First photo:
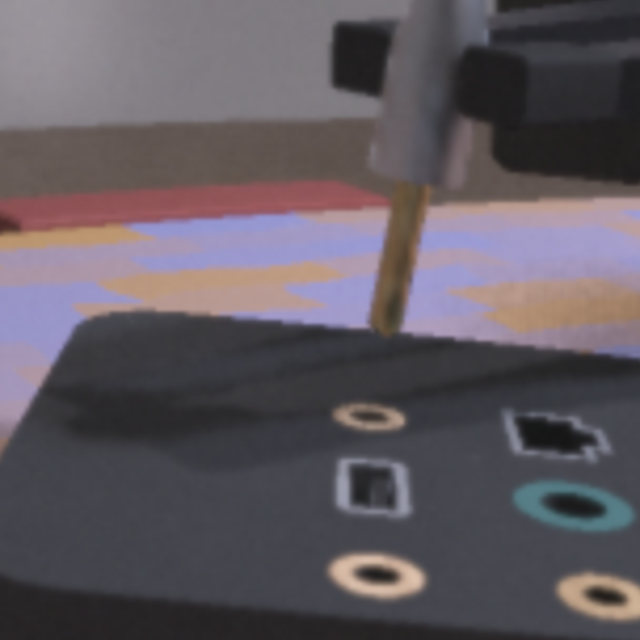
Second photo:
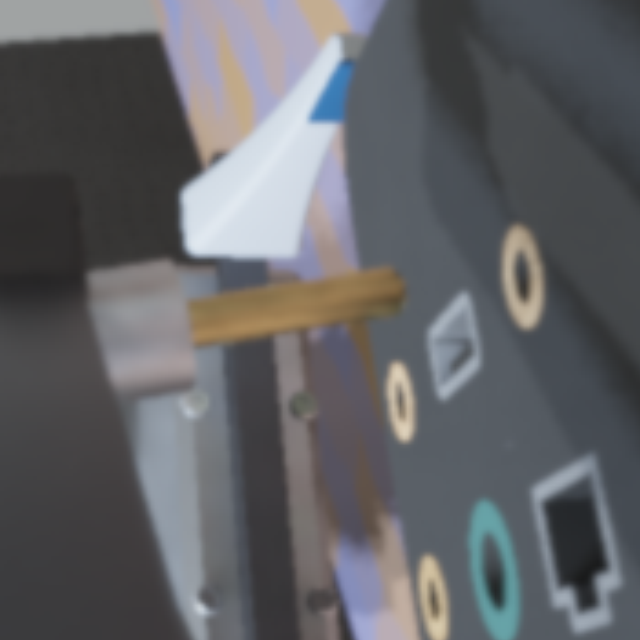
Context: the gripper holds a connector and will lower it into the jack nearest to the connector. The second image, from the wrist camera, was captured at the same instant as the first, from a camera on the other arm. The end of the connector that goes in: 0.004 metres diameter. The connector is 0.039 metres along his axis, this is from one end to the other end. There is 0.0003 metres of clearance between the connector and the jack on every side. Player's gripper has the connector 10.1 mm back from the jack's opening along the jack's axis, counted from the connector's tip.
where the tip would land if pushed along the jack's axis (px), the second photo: [526, 281]
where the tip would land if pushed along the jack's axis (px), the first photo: [374, 415]
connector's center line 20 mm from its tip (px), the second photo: [154, 330]
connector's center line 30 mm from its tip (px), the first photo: [436, 68]
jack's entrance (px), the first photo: [369, 417]
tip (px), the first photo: [383, 331]
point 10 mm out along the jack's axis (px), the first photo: [378, 332]

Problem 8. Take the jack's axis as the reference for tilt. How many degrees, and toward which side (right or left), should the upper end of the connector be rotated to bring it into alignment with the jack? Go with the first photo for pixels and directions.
5° to the left
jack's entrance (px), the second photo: [522, 276]
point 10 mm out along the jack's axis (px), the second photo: [398, 285]
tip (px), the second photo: [400, 290]
